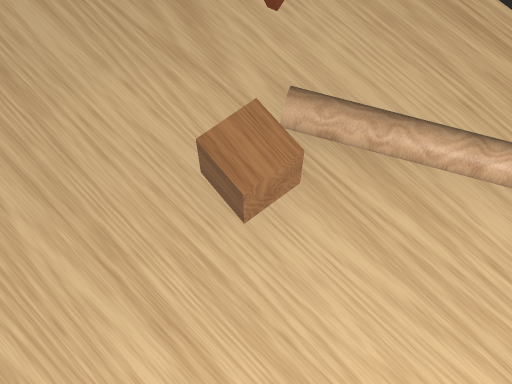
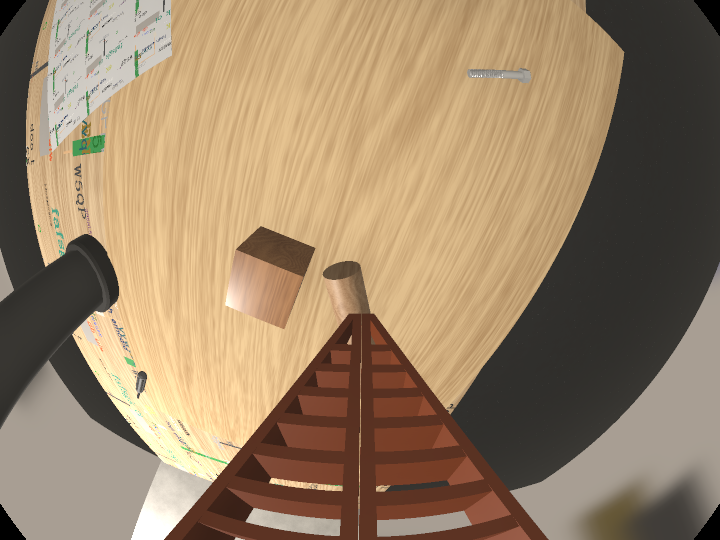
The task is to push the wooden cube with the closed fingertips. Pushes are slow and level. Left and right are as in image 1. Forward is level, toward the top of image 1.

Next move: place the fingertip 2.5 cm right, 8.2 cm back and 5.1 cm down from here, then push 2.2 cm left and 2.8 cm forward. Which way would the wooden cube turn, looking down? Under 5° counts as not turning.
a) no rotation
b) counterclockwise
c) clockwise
b

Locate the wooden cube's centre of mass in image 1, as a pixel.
(250, 161)
